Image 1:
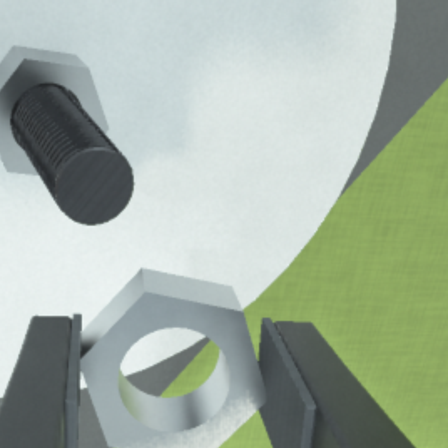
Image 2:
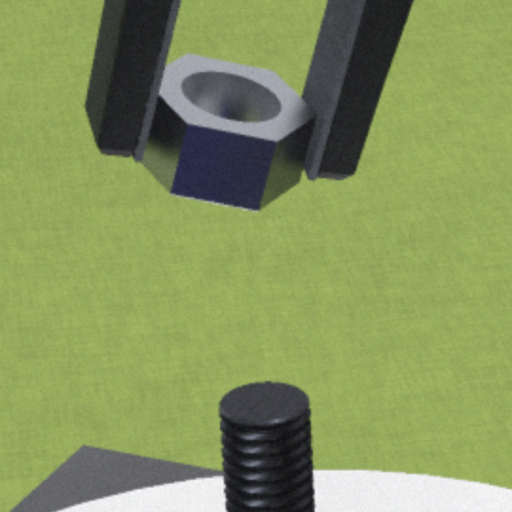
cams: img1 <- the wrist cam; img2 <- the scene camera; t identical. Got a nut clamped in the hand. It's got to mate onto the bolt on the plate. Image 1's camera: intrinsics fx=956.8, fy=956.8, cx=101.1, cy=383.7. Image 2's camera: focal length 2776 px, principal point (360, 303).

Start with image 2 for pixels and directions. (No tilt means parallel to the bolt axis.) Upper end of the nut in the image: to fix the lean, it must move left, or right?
left

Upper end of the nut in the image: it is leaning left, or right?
right

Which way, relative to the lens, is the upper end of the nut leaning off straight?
Toward the lens

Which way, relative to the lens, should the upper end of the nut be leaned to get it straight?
Away from the lens

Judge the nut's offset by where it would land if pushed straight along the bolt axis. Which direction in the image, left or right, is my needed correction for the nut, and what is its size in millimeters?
Right, 5 mm

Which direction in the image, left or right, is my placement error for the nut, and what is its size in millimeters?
Left, 5 mm

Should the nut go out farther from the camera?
No

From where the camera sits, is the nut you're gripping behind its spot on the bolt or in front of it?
Behind

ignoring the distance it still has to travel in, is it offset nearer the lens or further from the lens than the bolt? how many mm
further from the lens, 10 mm
